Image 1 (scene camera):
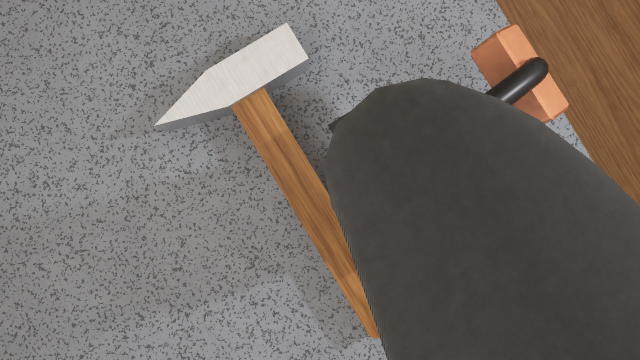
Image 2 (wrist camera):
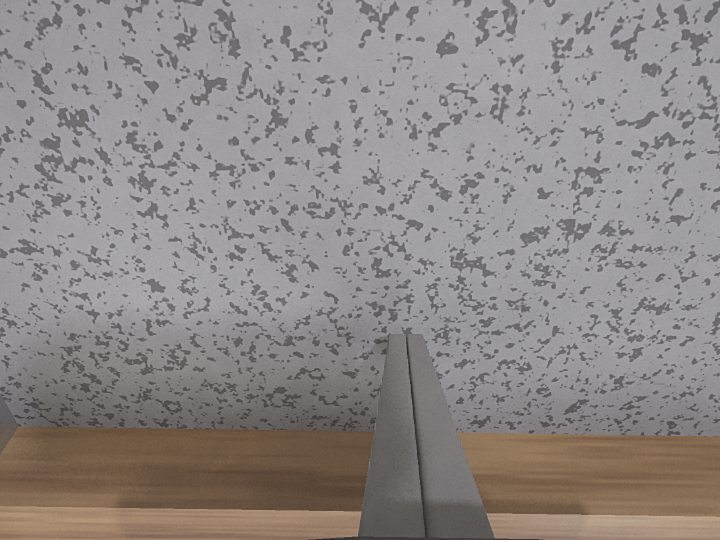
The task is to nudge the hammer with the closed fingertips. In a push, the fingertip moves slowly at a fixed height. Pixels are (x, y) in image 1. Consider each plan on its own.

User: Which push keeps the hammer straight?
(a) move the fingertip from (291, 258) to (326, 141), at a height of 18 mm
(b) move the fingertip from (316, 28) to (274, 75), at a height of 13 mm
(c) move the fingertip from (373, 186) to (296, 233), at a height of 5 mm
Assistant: (b)

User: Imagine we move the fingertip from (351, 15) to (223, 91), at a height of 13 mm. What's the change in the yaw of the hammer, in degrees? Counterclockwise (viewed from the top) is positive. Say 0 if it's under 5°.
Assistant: 17

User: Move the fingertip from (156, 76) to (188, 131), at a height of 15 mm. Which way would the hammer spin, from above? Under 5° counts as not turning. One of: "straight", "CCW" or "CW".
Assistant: CCW

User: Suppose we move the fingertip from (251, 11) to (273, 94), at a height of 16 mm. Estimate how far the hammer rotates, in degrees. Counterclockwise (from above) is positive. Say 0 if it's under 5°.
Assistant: -21

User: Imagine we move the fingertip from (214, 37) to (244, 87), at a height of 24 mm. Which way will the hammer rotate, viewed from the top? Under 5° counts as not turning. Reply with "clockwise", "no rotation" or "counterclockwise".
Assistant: no rotation

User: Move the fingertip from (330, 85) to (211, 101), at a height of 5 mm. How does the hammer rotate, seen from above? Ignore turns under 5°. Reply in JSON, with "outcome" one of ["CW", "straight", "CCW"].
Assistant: {"outcome": "CW"}

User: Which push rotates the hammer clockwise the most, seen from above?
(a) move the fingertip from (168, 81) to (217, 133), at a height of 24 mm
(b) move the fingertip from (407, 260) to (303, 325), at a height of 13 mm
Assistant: (b)
